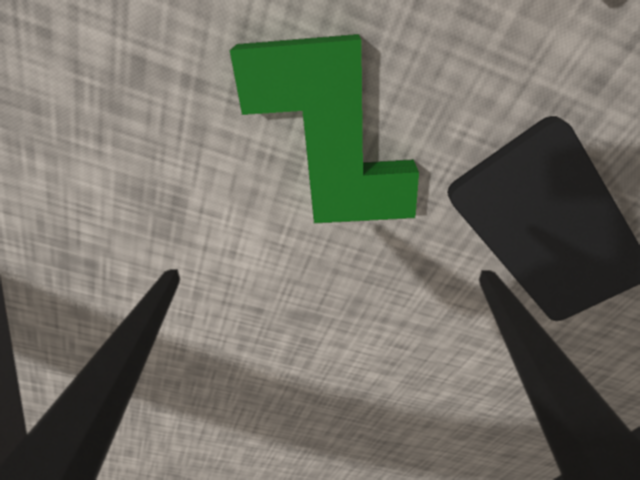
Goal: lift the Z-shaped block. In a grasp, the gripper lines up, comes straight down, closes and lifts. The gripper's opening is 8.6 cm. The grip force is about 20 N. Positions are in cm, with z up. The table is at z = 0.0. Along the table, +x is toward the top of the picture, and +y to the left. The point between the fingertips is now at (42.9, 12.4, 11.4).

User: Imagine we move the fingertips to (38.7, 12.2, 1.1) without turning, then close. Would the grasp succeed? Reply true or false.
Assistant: false

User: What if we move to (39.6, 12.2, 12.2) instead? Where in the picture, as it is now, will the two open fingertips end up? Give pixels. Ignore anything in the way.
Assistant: (199, 367) and (467, 369)

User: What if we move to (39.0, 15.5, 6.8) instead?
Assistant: (161, 271) and (354, 271)
